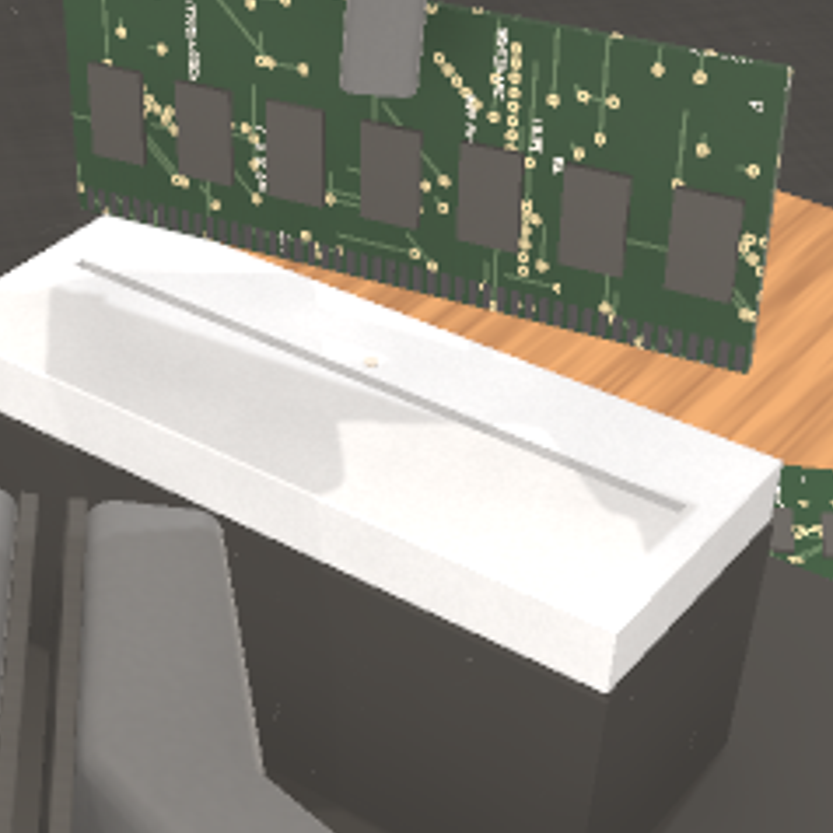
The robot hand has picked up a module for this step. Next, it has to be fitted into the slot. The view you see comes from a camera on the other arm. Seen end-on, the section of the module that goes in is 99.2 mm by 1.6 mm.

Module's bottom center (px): (390, 283)
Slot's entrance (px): (355, 375)
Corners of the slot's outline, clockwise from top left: (84, 269), (94, 263), (672, 499), (664, 507)
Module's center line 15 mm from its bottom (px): (392, 182)
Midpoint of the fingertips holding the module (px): (381, 49)
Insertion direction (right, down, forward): [0.01, 0.79, 0.62]
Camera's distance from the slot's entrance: 29.1 cm
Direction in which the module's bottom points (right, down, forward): [0.05, 0.80, 0.60]
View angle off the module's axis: 60°
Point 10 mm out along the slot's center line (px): (359, 312)
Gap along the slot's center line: 13 mm
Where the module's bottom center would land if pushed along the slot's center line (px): (384, 363)
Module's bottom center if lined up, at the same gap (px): (360, 294)
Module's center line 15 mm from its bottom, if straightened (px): (397, 183)
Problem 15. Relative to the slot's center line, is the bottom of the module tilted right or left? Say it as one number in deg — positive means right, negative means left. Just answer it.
3
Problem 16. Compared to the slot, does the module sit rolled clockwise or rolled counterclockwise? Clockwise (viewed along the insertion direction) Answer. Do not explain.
Counterclockwise
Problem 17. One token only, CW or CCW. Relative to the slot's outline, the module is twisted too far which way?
CCW
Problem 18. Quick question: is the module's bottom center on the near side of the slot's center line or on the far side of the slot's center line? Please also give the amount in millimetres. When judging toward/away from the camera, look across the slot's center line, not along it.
3 mm to the far side
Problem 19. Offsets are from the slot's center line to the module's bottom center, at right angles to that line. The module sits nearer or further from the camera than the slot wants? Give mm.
Further, 3 mm.
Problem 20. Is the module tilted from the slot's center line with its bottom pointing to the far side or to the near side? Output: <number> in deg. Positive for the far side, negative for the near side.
-1
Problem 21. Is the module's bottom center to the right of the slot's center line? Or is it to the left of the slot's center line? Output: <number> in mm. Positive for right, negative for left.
4
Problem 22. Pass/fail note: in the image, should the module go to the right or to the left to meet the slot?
To the left
